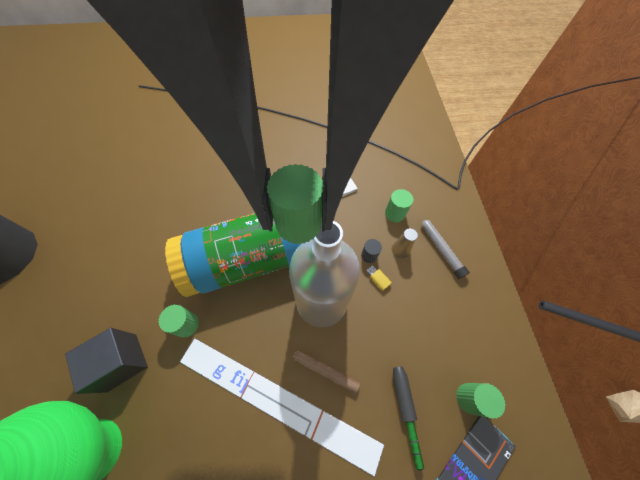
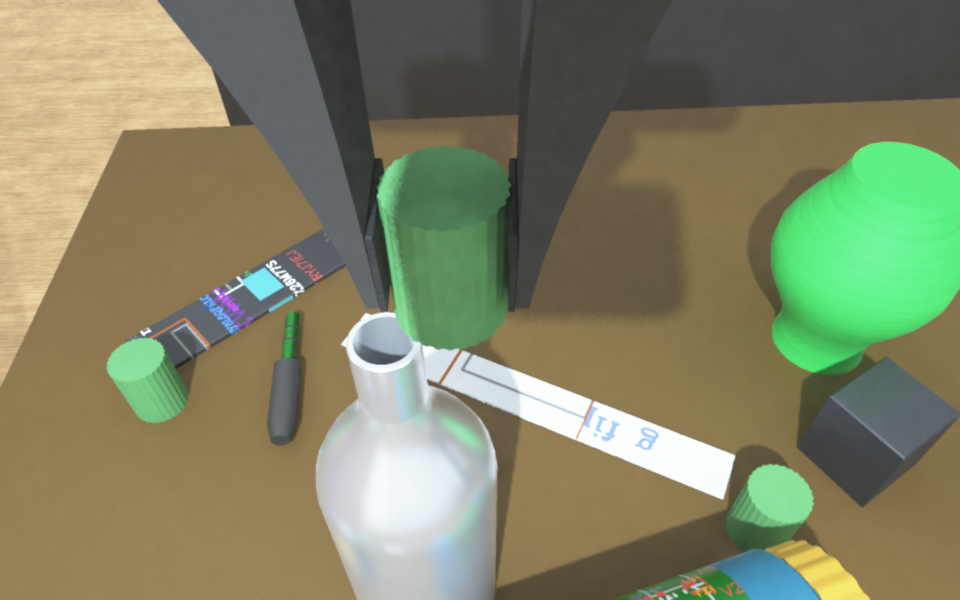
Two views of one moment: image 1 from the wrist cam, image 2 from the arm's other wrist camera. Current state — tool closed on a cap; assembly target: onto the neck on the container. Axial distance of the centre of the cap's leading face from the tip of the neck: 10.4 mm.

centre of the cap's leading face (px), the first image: [298, 223]
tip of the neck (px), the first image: [327, 232]
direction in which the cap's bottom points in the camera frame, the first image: [0.00, 0.46, 0.89]
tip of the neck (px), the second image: [384, 340]
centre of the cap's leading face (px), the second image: [451, 306]
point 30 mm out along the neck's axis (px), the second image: [364, 232]
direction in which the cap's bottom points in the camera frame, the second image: [0.00, 0.66, 0.75]
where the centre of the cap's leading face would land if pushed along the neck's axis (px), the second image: [453, 339]
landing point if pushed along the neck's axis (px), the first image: [299, 233]

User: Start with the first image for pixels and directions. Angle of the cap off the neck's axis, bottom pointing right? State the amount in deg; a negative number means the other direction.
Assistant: 0

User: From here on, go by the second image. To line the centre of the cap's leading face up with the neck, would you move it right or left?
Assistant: left

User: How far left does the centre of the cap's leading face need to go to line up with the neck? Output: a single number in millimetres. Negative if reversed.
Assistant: 14
